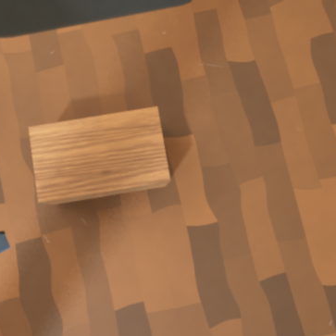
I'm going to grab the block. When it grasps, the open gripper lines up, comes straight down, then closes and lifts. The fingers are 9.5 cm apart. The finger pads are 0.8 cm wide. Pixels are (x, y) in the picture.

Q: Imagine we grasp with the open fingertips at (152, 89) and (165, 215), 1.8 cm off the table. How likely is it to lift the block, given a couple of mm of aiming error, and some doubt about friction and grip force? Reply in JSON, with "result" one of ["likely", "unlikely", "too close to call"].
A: {"result": "likely"}
